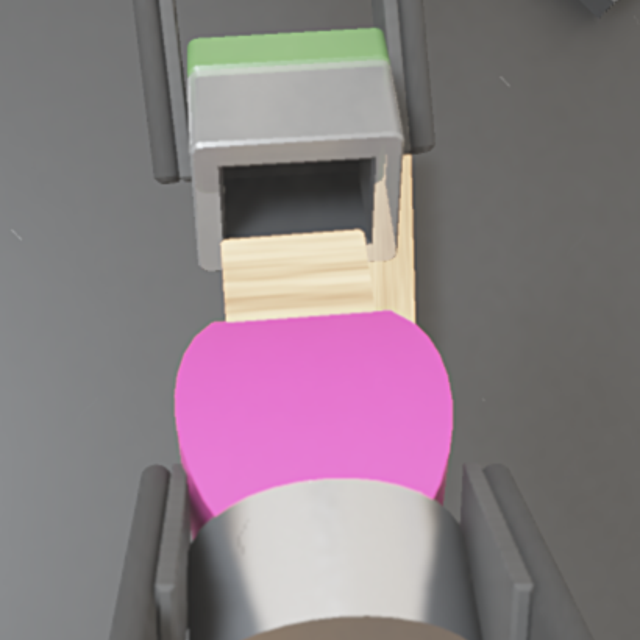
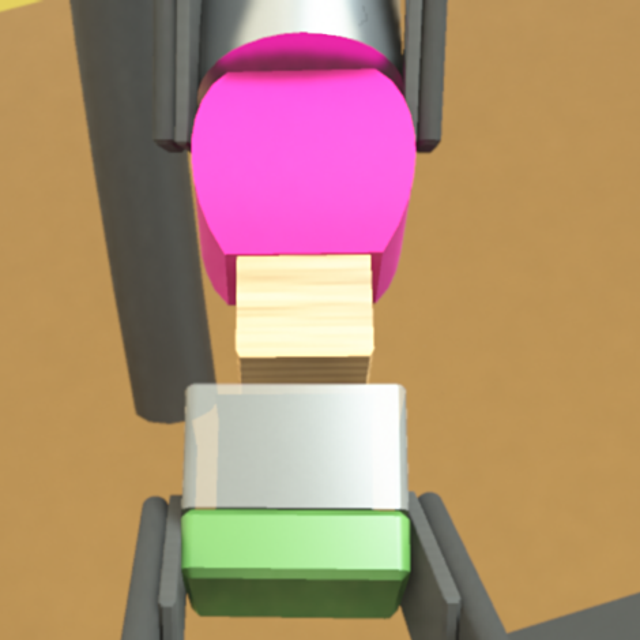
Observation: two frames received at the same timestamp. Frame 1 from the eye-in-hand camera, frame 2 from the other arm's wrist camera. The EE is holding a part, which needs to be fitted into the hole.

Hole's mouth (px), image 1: [297, 206]
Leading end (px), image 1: [292, 268]
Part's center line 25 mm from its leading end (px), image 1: [308, 412]
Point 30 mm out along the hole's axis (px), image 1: [313, 366]
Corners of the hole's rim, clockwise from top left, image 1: [222, 169], [372, 160], [368, 241], [226, 249]
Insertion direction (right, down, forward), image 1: [-0.03, -0.76, 0.65]
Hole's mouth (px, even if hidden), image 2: [295, 416]
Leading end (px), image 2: [303, 376]
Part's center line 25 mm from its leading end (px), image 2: [301, 222]
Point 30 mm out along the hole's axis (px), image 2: [296, 219]
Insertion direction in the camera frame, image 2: [-0.03, 0.94, -0.33]
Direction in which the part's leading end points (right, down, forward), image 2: [-0.02, 0.93, -0.37]
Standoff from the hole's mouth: 7.7 mm
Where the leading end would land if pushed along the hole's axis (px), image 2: [303, 428]
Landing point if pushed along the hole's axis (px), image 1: [289, 230]
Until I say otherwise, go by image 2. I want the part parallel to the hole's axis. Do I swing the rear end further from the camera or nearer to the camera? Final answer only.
Nearer
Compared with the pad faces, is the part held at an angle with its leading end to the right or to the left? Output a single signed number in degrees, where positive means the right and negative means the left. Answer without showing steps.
3
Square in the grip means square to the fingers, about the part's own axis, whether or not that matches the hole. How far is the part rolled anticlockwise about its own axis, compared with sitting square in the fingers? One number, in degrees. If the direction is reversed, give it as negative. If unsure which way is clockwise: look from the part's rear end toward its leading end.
2
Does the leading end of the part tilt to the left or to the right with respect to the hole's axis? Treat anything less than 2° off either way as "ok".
ok
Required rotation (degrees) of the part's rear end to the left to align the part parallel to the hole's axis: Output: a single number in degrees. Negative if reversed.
-1
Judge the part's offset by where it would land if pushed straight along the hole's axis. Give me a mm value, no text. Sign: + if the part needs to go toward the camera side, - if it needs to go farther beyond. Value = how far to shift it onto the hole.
4.1
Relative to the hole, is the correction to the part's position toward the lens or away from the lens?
Toward the lens
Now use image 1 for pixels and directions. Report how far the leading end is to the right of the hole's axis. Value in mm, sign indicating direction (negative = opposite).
-1.4
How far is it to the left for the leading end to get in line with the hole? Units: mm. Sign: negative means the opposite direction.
-1.4
